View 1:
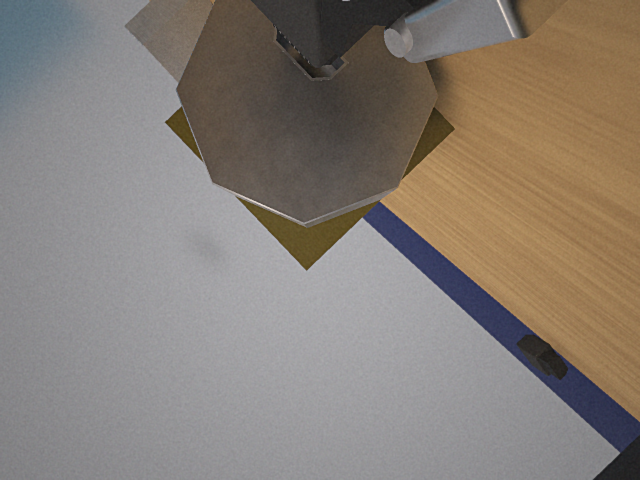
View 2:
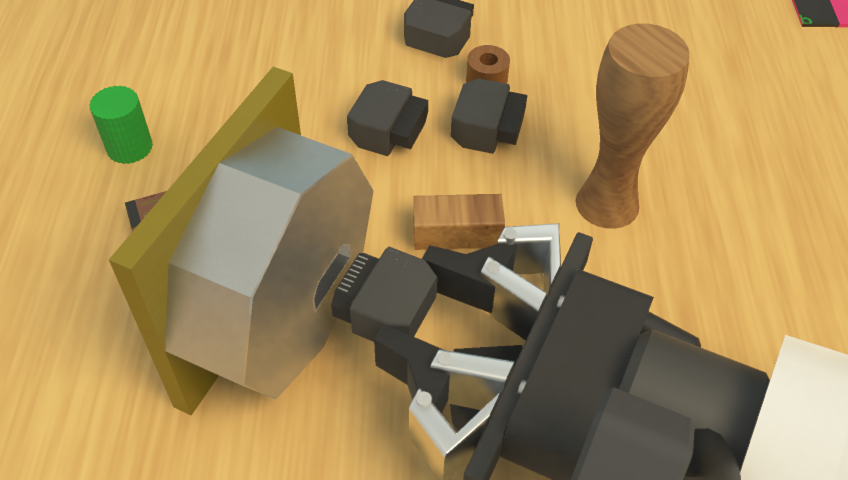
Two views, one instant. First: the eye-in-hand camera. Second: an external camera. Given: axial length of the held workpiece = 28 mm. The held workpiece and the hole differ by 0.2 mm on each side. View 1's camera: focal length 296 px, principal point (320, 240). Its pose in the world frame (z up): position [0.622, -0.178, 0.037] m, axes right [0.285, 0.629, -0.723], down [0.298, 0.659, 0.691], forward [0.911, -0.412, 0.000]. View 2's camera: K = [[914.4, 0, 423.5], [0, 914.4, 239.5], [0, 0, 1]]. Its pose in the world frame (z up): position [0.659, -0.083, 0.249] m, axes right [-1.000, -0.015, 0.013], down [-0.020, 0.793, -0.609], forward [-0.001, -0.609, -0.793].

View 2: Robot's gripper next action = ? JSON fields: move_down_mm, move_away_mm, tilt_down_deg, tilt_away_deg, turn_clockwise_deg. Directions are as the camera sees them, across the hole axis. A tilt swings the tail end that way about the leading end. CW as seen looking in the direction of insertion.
{"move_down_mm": 0.1, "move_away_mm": 0.1, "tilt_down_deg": 0, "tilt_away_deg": 0, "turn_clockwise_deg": 0}
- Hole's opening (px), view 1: (306, 47)
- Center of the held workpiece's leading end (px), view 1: (305, 34)
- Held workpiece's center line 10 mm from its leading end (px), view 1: (303, 8)
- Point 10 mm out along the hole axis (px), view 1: (304, 24)
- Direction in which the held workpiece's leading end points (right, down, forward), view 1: [0.00, 0.00, 1.00]
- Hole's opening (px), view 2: (331, 273)
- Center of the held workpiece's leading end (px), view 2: (347, 280)
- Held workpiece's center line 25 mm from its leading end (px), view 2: (415, 307)
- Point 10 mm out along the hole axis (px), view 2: (358, 284)
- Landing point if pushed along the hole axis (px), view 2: (331, 273)
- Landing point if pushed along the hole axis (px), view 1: (306, 47)
